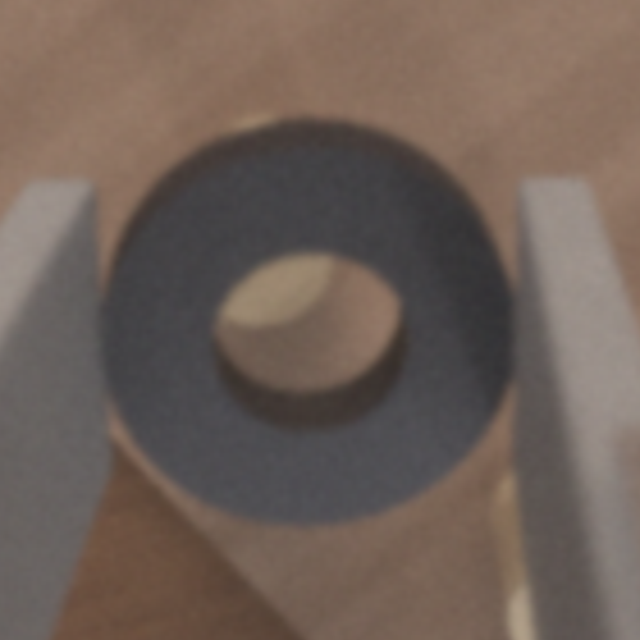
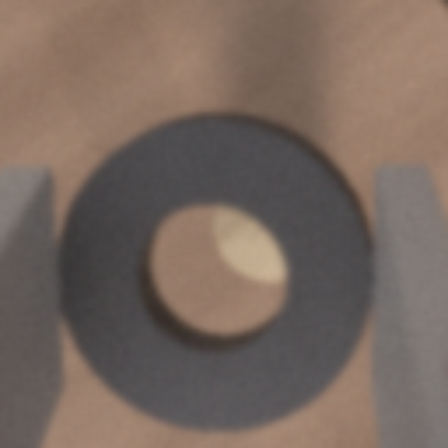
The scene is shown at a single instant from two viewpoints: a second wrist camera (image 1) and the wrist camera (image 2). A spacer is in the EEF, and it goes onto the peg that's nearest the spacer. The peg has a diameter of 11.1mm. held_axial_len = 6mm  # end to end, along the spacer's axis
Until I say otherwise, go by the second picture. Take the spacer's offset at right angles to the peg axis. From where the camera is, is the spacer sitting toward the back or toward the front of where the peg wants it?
back
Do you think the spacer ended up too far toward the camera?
No
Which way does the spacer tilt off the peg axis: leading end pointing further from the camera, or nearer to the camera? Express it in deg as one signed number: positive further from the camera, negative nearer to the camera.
+3
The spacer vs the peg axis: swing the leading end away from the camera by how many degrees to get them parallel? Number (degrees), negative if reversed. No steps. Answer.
-3
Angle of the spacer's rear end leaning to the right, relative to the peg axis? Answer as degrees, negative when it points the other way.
-5
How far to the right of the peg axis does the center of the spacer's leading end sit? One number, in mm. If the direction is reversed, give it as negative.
-3.6
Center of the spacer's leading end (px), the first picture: (305,306)
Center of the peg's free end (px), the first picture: (258,256)
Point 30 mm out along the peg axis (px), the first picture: (236,416)
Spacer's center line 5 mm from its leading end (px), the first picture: (310,337)
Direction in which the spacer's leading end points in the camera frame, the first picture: [-0.11, -0.44, 0.89]
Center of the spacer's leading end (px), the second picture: (222,264)
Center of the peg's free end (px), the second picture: (270,226)
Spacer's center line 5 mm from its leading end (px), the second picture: (213,276)
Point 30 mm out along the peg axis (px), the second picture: (252,329)
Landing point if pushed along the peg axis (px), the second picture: (232,229)
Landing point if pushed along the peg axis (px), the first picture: (308,252)
